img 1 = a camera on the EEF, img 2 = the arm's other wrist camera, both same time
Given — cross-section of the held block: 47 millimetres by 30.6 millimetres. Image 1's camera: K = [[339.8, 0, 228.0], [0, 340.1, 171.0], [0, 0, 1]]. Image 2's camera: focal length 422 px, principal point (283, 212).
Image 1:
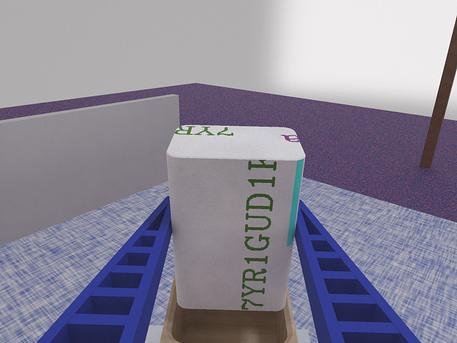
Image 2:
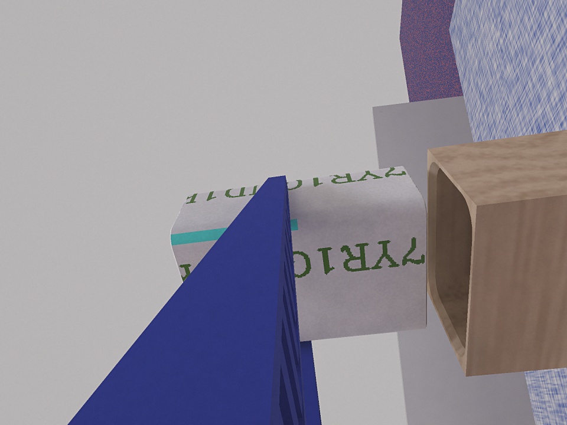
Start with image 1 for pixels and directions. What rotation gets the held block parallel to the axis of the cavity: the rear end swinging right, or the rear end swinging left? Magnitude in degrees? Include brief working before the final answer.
Tip at (231, 283)
50 mm back along its center line: (234, 190)
If it were straight, that would be at (234, 190)
The difference has a component of 0.0 px right
At about 2.54 px/mm, that's 0.0 / 2.54 = 0.0 mm
Its rear end leans asin(0.0 / 50) = 0° that way
So: 0°
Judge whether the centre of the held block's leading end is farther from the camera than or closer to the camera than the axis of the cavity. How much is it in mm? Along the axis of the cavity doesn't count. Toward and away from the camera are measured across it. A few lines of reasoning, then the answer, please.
Image 1: tip at (231, 283), cavity at (229, 308)
Image 2: tip at (414, 246), cavity at (445, 258)
Let g be the gap along the axis, d the offset away from image 1's camera, and s the offset to the right in image 1
s ≈ 0.4 mm
In image 1 it looks 10.6 mm out along the axis: 0.65 g + 0.76 d = 10.6
In image 2 it looks 8.9 mm out along the axis: 0.97 g + 0.21 d - 0.15 s = 8.9
Solving: g = 7.6 mm, d = 7.4 mm
So: Farther, 7.4 mm
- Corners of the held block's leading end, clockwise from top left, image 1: (185, 258), (278, 261), (286, 312), (175, 309)
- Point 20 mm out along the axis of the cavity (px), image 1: (230, 275)
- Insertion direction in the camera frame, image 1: [-0.02, 0.89, 0.46]
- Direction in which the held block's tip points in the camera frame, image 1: [-0.02, 0.89, 0.46]
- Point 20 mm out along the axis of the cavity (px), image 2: (379, 265)
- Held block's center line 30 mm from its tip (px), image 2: (320, 257)
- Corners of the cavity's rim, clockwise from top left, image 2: (430, 162), (470, 211), (461, 359), (429, 289)
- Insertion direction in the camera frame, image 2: [0.99, -0.13, -0.09]
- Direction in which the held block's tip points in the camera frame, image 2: [0.99, -0.13, -0.09]
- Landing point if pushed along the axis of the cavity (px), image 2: (438, 243)
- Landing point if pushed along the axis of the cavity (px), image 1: (231, 295)
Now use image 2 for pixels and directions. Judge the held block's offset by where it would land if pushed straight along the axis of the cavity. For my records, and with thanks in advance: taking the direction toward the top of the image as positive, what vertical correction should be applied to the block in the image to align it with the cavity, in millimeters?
-4.7 mm
